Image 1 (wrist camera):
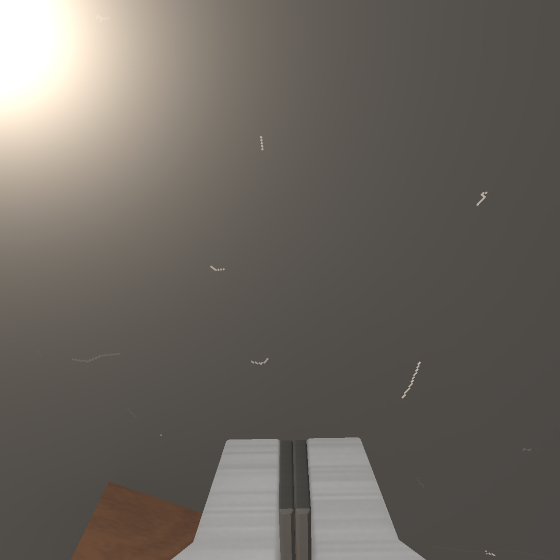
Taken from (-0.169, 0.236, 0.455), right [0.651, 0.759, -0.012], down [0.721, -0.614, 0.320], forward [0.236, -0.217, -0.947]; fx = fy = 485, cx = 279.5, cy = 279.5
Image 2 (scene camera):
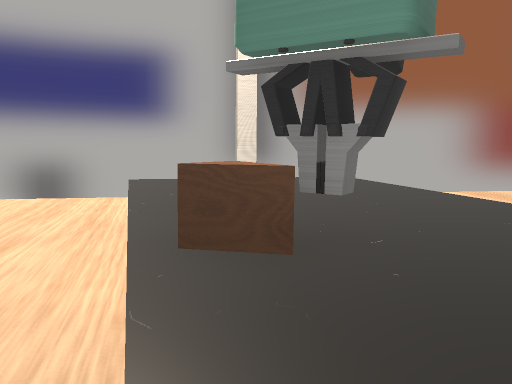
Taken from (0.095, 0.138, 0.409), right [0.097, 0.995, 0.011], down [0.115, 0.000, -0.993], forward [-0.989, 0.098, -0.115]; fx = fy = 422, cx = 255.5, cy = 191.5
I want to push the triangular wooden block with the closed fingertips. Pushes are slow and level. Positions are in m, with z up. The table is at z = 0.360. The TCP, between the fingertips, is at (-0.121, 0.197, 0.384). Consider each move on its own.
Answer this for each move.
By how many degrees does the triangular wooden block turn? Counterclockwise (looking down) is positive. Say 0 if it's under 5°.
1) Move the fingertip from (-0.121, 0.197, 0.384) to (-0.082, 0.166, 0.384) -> -39
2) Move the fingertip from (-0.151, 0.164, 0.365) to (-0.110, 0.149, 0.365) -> 25
